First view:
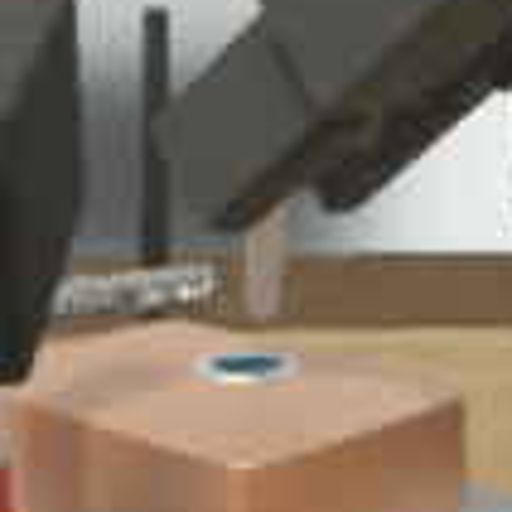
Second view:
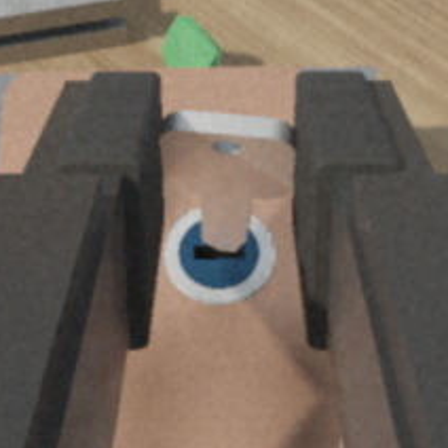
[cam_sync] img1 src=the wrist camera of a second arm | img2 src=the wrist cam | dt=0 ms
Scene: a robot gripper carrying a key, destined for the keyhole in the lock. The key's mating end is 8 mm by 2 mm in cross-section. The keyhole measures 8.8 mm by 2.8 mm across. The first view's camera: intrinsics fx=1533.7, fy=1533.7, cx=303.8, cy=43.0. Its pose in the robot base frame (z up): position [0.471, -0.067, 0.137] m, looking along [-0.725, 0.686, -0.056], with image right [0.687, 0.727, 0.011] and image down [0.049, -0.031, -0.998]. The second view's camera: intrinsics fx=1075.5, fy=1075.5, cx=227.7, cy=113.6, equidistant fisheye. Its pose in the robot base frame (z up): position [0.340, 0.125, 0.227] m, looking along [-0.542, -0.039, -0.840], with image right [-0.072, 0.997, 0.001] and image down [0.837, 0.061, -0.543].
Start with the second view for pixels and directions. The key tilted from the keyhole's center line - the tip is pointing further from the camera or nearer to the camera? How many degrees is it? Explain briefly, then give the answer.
Tip at (228, 245)
30 mm back along its center line: (228, 158)
If it were straight, that would be at (228, 150)
The difference has a component of 8.6 px nearer to the camera
At about 6.26 px/mm, that's 8.6 / 6.26 = 1.4 mm
Its tail end leans asin(1.4 / 30) = 3° that way, so its tip points further from the camera
Final answer: 3° further
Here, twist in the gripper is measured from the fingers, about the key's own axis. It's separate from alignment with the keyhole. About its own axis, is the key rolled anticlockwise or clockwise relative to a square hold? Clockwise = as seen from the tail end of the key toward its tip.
Clockwise
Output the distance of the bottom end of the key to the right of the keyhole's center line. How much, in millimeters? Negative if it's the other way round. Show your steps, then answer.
Tip at (228, 245), keyhole at (218, 252)
Gap along the axis ≈ 8.8 mm
Pushed straight in, it lands at (227, 268)
Its miss has a component of 9.0 px to the right
Scale that way ≈ 5.89 px/mm
Offset = 9.0 / 5.89 = 1.5 mm
Final answer: 1.5
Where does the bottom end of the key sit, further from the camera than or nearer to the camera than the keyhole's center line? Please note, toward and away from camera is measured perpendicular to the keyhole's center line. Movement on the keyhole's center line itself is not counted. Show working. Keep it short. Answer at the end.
The second view: tip at (228, 245), keyhole at (218, 252)
The first view: tip at (264, 318), keyhole at (246, 364)
Let g be the gap along the axis, d the offset away from the second view's camera, and s the offset to the right in the second view
s ≈ 1.5 mm
In the second view it looks 1.1 mm out along the axis: 0.43 g + 0.9 d - 0.01 s = 1.1
In the first view it looks 8.3 mm out along the axis: 0.97 g + 0.18 d + 0.19 s = 8.3
Solving: g = 8.8 mm, d = -3.0 mm
Final answer: Nearer
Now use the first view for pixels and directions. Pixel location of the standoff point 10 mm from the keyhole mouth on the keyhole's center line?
(246, 310)
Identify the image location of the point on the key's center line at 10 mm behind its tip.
(266, 264)
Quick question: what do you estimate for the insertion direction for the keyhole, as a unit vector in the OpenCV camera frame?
[-0.01, 1.00, 0.06]
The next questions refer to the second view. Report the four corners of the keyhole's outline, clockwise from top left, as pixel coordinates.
(193, 245), (244, 244), (244, 258), (193, 260)
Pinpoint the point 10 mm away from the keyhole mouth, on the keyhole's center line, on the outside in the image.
(218, 225)
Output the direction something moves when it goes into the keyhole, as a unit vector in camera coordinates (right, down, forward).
[0.00, 0.54, 0.84]
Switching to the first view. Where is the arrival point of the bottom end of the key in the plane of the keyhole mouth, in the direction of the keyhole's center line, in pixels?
(263, 365)
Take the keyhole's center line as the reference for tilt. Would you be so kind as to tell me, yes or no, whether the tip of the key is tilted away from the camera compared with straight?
Yes
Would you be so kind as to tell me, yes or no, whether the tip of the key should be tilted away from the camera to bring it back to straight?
No
